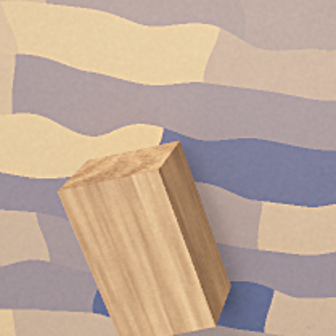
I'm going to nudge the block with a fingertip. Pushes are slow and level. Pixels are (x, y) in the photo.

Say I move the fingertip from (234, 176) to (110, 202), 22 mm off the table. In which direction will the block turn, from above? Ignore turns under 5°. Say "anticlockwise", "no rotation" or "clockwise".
anticlockwise
